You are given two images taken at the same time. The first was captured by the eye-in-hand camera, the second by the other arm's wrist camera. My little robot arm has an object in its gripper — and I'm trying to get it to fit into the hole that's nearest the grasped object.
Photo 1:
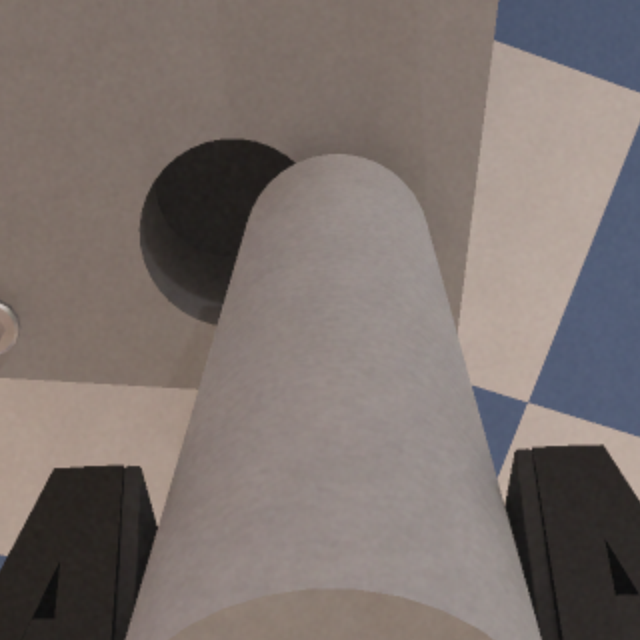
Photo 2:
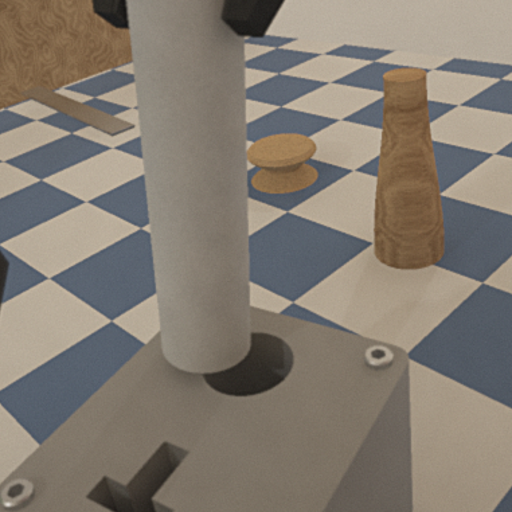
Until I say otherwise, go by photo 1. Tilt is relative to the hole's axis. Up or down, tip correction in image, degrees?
Down 4°
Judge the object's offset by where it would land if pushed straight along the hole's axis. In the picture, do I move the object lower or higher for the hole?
Move it higher in the picture.
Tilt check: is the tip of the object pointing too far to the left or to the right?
right
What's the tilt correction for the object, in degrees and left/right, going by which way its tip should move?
6° left
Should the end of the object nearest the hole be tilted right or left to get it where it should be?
left
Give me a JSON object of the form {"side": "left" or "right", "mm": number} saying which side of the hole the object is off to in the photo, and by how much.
{"side": "right", "mm": 10.4}
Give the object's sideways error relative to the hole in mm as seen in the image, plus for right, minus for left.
+10.4 mm
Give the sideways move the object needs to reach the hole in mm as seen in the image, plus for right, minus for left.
-10.4 mm
